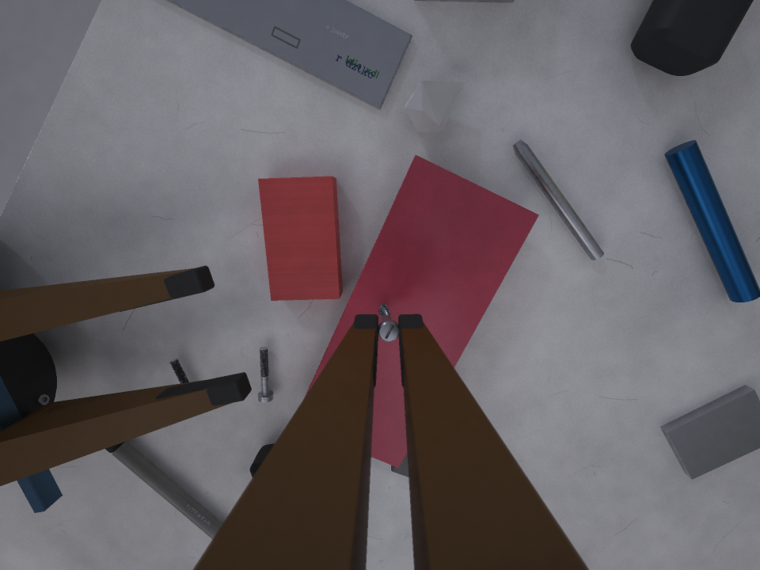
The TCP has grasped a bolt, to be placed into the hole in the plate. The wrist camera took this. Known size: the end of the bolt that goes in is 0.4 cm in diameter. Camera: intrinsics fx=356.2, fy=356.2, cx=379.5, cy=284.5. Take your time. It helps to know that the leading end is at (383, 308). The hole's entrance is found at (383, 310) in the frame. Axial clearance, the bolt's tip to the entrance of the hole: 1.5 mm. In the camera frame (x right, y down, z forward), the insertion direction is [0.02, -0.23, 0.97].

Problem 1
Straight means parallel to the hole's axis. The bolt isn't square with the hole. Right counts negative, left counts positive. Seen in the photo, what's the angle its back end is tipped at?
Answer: -4.7°

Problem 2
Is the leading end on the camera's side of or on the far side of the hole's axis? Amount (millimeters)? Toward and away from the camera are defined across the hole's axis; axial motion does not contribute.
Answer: 1.7 mm to the camera's side

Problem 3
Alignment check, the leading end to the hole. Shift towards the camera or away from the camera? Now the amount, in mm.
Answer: 1.7 mm away

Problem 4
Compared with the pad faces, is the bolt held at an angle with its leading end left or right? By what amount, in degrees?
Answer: 4.6 degrees left

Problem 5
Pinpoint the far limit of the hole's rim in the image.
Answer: (383, 316)

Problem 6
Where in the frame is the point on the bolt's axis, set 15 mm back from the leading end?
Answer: (386, 319)

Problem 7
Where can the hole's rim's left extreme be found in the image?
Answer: (378, 310)

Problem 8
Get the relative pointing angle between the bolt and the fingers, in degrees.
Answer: 6.6

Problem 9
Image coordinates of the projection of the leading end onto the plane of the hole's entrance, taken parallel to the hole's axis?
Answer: (383, 307)
